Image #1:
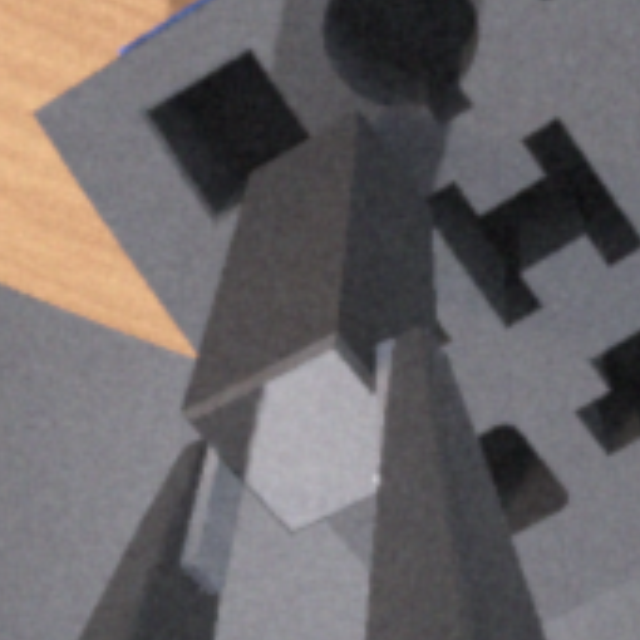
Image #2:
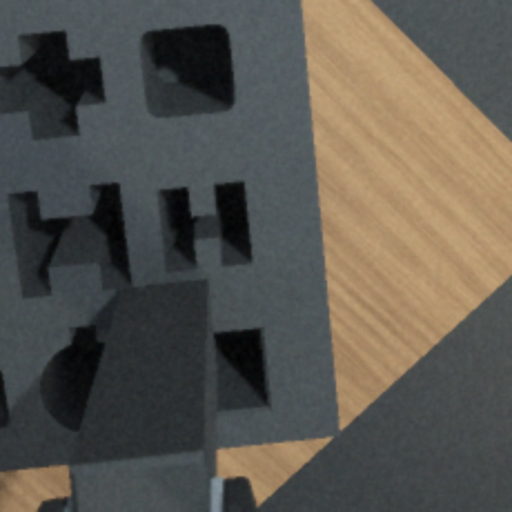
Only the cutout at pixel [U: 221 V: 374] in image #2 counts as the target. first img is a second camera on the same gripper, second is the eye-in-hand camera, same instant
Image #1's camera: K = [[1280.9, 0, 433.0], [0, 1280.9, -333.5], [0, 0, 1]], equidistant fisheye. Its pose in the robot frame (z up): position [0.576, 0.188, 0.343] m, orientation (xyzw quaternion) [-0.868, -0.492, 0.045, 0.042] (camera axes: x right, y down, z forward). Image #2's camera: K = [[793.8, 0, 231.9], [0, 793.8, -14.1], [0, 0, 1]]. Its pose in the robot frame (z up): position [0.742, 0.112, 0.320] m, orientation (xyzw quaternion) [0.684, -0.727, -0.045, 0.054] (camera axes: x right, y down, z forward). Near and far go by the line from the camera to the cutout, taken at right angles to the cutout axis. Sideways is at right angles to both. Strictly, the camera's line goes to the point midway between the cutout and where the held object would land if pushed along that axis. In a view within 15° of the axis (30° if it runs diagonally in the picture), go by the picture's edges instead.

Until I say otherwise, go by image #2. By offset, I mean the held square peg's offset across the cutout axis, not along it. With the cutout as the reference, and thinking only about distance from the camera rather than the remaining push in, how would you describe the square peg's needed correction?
Further from the camera

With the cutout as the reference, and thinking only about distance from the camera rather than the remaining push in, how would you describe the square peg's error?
Closer to the camera than the target

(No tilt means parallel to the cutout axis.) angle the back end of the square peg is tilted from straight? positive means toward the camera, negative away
+7.7°

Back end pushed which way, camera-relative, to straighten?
Away from the camera.
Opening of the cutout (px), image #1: (232, 135)
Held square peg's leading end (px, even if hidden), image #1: (341, 189)
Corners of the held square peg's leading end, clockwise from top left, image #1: (261, 172), (357, 115), (422, 204), (326, 259)
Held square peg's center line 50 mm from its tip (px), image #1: (325, 323)
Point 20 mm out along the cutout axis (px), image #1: (209, 163)
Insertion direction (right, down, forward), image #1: [0.04, 0.12, 0.99]
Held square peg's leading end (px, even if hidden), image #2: (169, 324)
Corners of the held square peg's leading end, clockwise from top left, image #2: (127, 290), (204, 281), (212, 357), (135, 366)
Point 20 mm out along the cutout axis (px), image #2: (221, 423)
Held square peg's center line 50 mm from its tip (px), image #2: (156, 426)
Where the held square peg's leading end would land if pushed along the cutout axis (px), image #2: (170, 317)
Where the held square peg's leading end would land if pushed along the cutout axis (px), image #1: (343, 184)

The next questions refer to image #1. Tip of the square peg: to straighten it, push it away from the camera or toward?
Away
